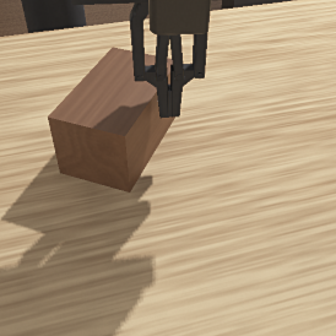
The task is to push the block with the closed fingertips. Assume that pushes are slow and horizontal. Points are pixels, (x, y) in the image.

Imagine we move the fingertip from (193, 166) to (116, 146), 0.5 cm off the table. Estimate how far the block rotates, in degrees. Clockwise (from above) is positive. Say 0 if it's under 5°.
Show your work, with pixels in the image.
In the image, it goes mostly left.
The center of mass is at (120, 115). Projected to the push's height, it's at (122, 137).
The push's line passes below the center of mass.
Pushing left, below the center of mass, turns it clockwise.
Answer: 41
